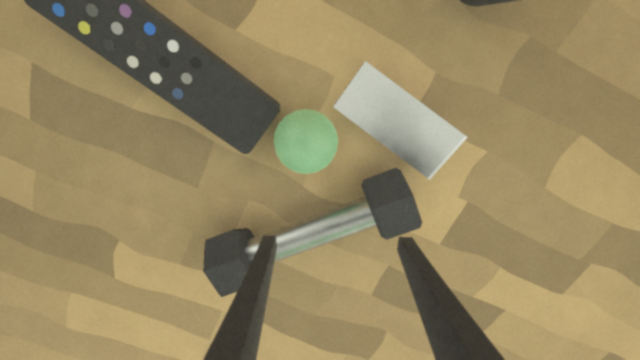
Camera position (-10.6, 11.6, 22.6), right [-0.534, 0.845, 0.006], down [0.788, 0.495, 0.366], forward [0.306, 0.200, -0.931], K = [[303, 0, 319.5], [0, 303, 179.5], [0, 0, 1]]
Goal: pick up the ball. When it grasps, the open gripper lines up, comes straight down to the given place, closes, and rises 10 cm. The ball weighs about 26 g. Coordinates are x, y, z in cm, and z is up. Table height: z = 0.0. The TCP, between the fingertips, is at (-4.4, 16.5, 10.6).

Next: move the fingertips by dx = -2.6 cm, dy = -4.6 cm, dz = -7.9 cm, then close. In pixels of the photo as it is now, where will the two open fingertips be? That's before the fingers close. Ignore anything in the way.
(250, 112) and (336, 113)

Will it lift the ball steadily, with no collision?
No.

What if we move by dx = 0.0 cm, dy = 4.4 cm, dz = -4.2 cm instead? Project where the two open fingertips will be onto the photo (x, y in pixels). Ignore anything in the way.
(347, 236) and (437, 237)

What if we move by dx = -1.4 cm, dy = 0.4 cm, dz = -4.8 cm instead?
(303, 183) and (397, 184)

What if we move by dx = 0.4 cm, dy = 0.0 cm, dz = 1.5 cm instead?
(267, 269) and (400, 270)

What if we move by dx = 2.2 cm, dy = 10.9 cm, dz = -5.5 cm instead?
(402, 290) and (479, 290)
